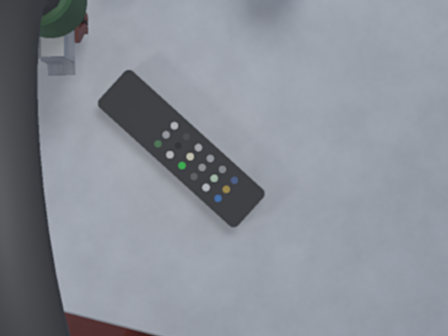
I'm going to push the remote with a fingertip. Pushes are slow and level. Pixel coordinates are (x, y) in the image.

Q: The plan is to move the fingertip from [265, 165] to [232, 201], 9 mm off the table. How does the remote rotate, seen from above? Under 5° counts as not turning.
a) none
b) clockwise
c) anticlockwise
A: b
